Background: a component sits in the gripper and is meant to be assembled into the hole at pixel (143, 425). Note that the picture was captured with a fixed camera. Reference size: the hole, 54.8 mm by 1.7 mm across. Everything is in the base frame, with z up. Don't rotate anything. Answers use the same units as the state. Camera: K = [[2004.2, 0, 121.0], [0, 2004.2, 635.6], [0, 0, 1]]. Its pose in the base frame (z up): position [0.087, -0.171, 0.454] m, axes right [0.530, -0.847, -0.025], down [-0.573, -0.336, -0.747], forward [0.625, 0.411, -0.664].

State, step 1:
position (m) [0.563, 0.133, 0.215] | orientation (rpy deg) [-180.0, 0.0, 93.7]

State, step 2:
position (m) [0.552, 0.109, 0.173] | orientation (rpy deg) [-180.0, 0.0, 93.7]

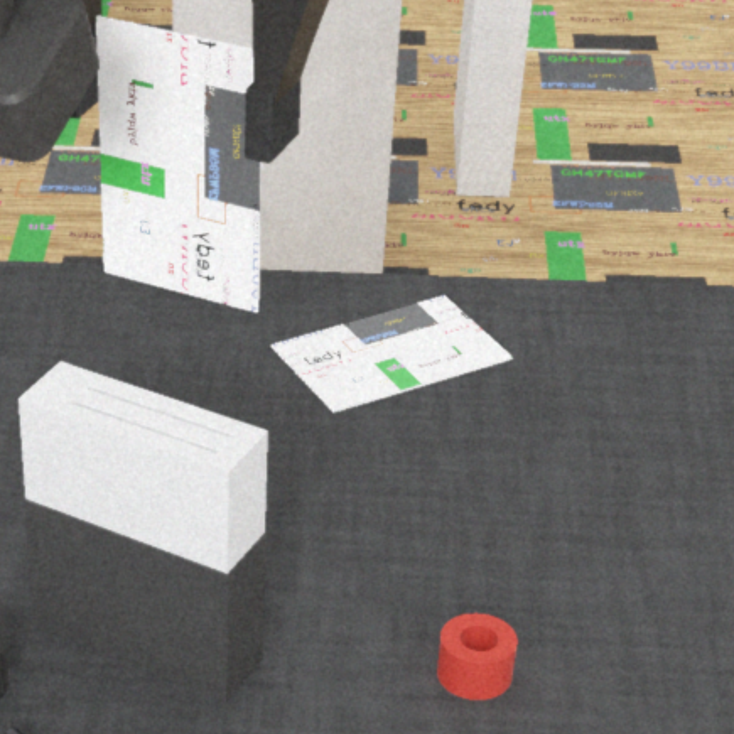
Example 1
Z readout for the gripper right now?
0.173
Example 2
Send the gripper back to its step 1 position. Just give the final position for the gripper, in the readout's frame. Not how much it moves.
[0.563, 0.133, 0.215]
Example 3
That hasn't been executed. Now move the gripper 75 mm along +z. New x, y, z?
[0.552, 0.109, 0.248]
